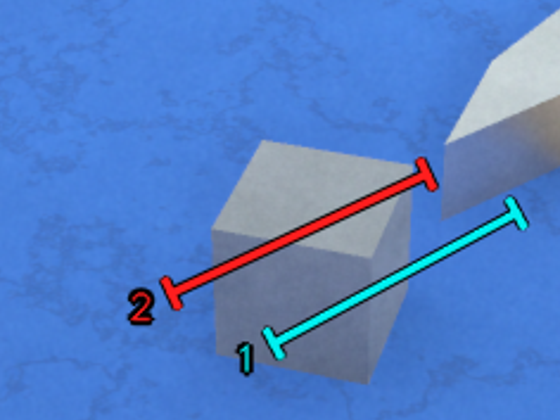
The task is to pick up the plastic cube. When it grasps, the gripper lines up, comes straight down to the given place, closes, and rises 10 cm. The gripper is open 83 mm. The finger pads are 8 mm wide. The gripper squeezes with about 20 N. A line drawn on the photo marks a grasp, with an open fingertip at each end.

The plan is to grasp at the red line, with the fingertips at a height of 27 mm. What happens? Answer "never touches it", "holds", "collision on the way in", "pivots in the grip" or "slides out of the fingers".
holds
